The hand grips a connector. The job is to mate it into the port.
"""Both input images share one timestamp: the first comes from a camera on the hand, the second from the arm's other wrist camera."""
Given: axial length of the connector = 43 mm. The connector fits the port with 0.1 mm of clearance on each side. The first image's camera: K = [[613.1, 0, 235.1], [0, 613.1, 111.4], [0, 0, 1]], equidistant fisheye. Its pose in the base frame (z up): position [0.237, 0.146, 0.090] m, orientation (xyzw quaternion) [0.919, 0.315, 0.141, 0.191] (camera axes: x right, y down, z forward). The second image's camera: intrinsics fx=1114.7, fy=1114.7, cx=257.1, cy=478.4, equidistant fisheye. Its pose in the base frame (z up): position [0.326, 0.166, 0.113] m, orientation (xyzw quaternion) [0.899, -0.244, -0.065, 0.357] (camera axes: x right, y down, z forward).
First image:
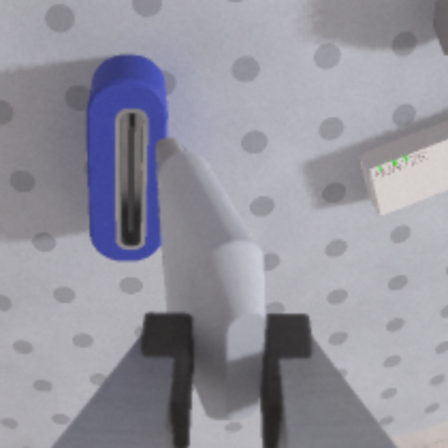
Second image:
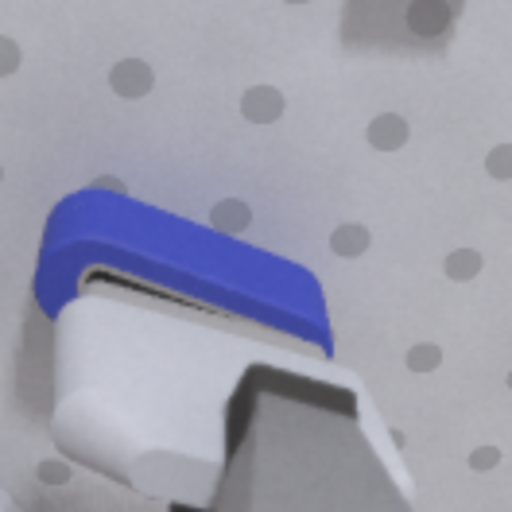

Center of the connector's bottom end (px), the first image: [170, 212]
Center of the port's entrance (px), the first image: [131, 184]
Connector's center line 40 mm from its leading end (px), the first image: [238, 358]
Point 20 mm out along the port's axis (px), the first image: [130, 239]
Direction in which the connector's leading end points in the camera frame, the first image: [-0.34, -0.43, 0.84]
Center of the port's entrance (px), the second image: [194, 319]
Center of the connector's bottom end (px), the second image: [205, 327]
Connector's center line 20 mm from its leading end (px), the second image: [222, 394]
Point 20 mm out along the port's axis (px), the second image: [196, 402]
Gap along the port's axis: 1.4 cm
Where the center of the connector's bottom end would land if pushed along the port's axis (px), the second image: [203, 273]
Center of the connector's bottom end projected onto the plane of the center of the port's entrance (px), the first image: [167, 175]
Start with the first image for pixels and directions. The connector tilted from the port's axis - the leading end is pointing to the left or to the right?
Left
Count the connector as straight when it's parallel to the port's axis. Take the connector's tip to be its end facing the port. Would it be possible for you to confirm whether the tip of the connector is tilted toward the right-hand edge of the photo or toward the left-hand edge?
It is tilted toward the left-hand edge.
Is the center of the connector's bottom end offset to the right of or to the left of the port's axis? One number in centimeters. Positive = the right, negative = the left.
0.8
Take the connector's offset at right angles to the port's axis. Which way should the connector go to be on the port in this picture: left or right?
left
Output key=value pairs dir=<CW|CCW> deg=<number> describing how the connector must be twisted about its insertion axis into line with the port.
dir=CW deg=4
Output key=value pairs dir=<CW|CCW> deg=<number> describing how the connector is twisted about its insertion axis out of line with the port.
dir=CCW deg=4
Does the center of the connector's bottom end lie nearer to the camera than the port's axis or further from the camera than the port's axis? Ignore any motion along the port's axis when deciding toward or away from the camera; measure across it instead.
Nearer
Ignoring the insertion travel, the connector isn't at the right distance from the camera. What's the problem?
It's too close to the camera.
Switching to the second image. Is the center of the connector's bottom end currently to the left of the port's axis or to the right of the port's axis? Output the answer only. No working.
Right
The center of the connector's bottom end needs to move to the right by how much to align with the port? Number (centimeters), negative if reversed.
-0.1
